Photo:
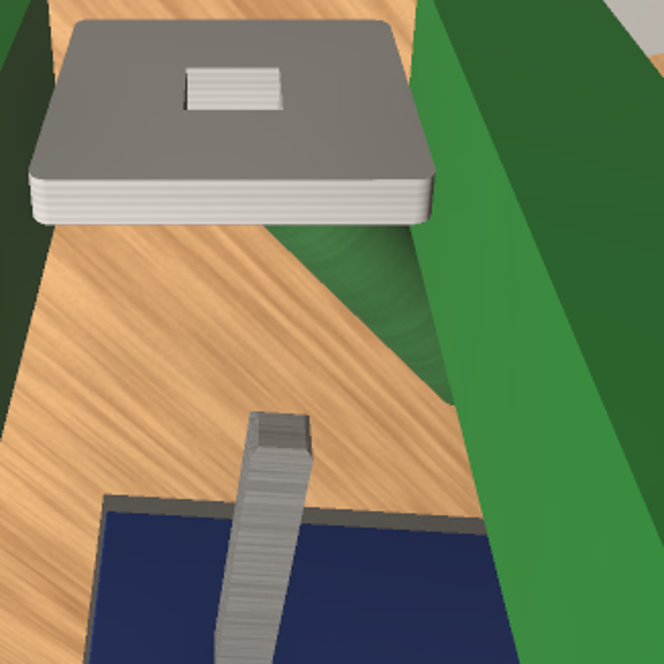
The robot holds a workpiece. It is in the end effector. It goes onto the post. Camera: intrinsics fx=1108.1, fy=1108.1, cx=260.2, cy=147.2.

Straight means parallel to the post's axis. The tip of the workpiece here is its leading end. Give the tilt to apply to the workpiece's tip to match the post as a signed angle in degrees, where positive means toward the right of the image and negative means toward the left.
-6.3°
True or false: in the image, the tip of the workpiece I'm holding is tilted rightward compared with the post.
True
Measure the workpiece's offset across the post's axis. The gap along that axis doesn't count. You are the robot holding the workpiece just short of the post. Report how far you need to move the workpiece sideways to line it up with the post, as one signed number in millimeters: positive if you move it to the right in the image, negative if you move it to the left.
+9.2 mm
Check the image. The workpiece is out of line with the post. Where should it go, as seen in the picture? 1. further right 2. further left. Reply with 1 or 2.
1
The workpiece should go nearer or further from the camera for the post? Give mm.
Further, 13.6 mm.
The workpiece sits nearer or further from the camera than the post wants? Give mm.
Nearer, 13.6 mm.
